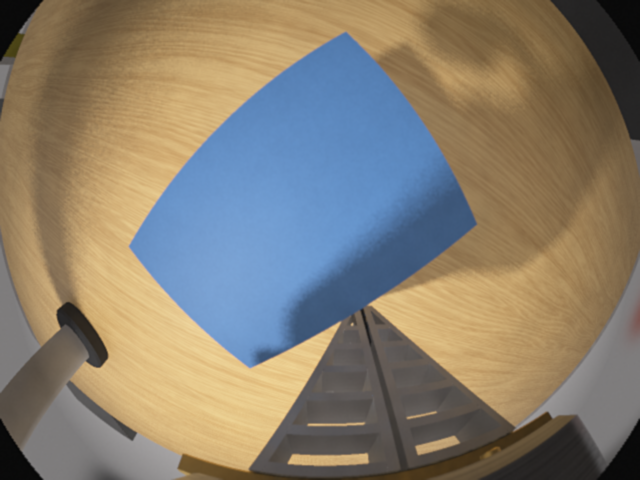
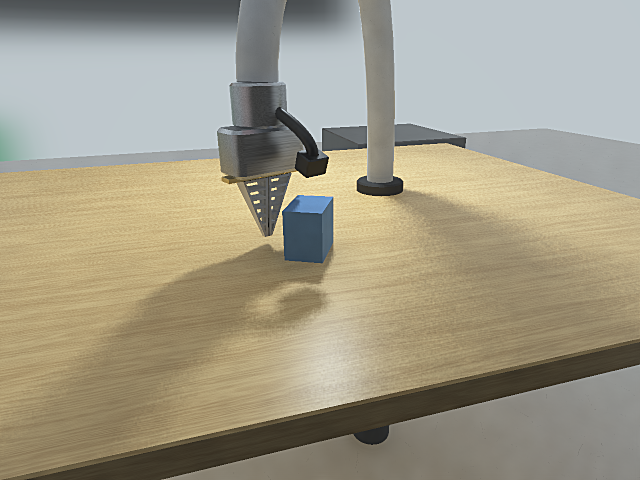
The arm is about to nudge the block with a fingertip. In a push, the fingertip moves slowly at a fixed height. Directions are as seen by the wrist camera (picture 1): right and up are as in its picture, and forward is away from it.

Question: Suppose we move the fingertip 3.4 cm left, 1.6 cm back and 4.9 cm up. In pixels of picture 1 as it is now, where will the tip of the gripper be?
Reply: [288, 212]

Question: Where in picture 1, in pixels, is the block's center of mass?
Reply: [297, 205]

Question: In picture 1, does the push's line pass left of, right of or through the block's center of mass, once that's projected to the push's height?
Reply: Left of it

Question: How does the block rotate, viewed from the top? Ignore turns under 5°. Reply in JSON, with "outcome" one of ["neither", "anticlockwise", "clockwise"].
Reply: {"outcome": "clockwise"}
